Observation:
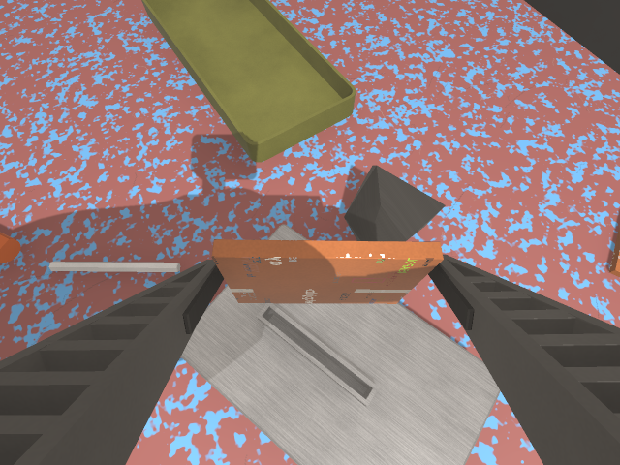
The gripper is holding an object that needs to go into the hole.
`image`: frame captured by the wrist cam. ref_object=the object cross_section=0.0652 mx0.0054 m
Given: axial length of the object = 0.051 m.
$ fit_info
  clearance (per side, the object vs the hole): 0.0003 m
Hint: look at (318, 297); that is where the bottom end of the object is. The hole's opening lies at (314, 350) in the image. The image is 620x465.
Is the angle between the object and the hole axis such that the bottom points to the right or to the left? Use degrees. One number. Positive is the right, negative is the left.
-3
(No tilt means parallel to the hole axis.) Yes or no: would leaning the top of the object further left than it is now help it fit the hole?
yes
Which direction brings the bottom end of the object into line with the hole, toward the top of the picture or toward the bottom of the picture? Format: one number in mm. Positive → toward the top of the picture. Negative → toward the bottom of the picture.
-16.4
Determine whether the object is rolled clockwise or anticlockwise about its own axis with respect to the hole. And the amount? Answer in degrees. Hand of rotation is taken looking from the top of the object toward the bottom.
38 deg anticlockwise
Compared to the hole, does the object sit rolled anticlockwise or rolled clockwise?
anticlockwise
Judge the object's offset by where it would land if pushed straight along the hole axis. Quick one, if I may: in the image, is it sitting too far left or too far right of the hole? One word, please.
right
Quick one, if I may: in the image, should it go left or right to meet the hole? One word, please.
left
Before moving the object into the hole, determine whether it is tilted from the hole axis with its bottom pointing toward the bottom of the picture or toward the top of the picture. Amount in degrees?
1 deg down
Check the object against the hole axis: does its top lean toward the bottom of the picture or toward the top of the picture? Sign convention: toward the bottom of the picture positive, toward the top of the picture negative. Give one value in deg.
-1
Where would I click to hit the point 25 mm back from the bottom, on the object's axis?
(322, 278)
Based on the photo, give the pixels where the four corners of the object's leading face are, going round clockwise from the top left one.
(239, 290), (394, 291), (396, 304), (238, 303)
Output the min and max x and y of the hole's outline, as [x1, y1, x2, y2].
[261, 306, 372, 399]
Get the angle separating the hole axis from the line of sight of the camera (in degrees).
6
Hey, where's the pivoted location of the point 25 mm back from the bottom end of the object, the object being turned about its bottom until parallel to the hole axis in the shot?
(318, 279)
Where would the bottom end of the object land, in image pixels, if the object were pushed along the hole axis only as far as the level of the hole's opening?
(317, 317)
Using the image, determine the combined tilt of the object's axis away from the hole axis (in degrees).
3
